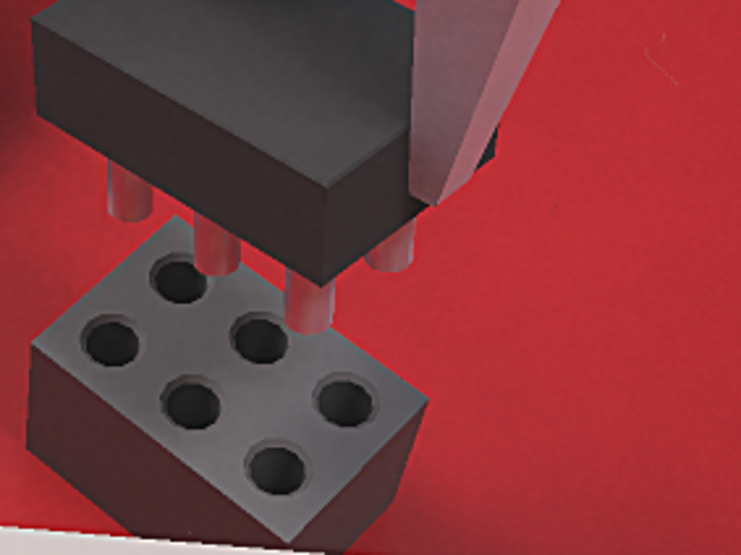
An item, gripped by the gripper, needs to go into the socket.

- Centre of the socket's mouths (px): (228, 370)
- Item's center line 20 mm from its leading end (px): (262, 74)
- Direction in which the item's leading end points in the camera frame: [0.07, 0.71, 0.70]
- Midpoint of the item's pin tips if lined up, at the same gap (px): (256, 228)
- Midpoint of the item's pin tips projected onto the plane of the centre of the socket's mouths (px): (228, 373)

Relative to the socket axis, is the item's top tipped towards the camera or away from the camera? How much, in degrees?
Away, 11°

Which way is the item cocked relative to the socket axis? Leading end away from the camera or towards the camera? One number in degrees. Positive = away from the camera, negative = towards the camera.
-11

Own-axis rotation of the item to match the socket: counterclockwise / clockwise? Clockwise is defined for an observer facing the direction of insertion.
Counterclockwise

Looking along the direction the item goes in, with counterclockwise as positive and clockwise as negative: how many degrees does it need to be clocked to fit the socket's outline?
4°

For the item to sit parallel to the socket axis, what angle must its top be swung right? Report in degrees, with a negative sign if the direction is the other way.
7

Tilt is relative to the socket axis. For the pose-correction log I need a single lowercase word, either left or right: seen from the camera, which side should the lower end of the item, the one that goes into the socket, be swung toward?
left

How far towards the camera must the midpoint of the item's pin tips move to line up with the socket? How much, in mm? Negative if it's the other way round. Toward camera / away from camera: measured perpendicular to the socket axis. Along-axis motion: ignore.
0
